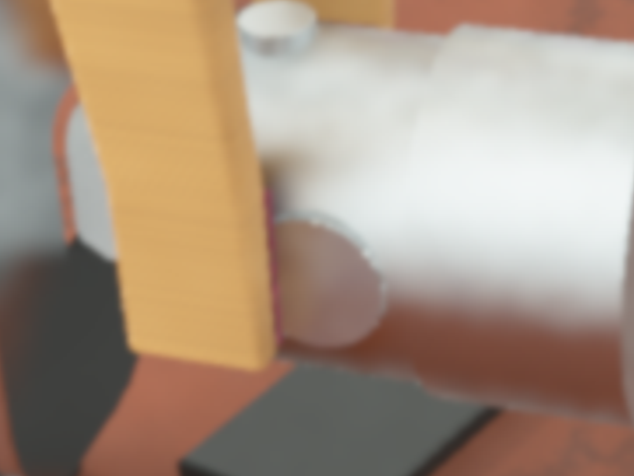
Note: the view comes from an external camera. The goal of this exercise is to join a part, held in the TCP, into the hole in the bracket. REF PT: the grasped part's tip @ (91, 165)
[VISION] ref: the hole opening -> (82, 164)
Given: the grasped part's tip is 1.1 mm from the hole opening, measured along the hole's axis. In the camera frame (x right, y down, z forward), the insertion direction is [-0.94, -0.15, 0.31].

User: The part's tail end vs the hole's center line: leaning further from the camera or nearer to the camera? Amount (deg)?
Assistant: nearer, 1°

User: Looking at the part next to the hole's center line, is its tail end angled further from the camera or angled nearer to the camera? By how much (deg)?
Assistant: nearer, 1°

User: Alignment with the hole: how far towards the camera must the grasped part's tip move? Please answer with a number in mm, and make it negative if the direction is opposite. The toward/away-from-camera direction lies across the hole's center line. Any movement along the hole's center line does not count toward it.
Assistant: +0.2

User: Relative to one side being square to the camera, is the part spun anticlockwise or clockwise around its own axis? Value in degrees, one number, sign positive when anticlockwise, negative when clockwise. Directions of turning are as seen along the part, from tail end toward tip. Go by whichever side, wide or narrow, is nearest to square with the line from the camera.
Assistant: +33

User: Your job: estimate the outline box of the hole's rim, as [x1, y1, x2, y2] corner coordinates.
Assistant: [52, 72, 111, 255]

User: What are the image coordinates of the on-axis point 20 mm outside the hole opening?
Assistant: (238, 184)

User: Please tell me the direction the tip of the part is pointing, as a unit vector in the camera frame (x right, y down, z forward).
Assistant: [-0.93, -0.15, 0.32]

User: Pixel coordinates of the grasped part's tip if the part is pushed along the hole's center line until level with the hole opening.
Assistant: (83, 164)
